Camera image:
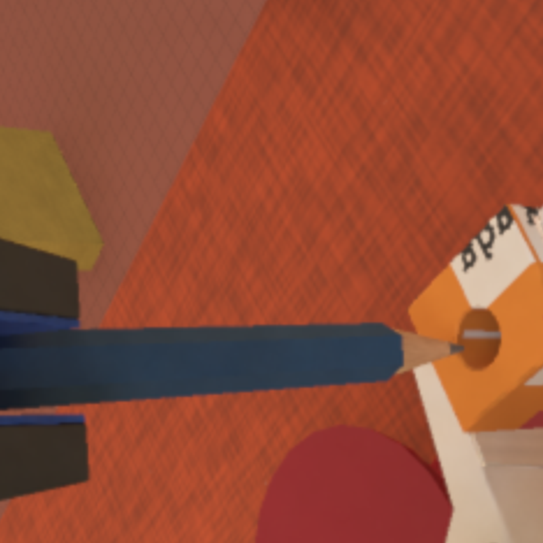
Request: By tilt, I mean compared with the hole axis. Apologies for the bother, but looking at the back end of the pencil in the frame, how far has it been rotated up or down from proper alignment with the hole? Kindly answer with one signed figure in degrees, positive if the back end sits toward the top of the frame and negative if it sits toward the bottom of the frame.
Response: -2°
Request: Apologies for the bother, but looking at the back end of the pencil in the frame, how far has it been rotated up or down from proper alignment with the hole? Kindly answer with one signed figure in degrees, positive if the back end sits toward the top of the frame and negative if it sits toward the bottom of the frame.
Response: -2°
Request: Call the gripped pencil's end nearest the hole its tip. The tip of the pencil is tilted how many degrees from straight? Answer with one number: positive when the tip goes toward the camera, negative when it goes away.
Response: -6°
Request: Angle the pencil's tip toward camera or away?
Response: toward
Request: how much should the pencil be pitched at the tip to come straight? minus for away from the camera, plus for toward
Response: +6°
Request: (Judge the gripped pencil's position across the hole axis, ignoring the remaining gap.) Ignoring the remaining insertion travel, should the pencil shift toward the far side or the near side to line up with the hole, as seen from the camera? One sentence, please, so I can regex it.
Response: It should shift toward the near side.
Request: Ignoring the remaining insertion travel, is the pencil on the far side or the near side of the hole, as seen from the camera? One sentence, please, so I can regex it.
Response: It is on the far side.
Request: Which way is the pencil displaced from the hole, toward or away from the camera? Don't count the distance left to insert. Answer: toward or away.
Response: away
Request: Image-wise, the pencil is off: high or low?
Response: Low
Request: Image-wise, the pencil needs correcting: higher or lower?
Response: Higher
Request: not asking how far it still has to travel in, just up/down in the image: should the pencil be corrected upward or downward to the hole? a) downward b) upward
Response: b
